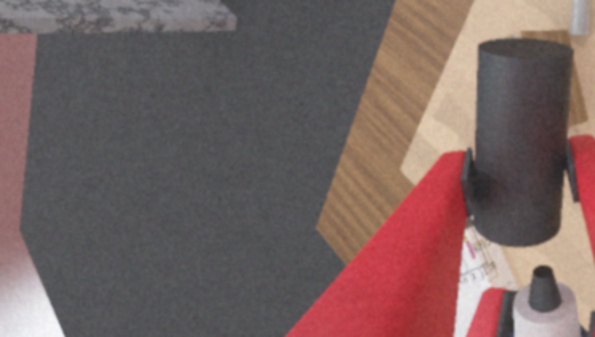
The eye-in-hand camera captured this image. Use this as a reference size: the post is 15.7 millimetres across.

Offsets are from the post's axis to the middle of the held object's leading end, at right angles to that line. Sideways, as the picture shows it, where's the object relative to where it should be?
Too far left
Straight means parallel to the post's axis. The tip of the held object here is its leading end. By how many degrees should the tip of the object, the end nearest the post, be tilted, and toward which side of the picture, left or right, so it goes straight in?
7° to the right
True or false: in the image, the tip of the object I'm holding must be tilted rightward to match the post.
True
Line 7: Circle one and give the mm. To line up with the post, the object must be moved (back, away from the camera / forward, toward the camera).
Forward, toward the camera, 3.3 mm
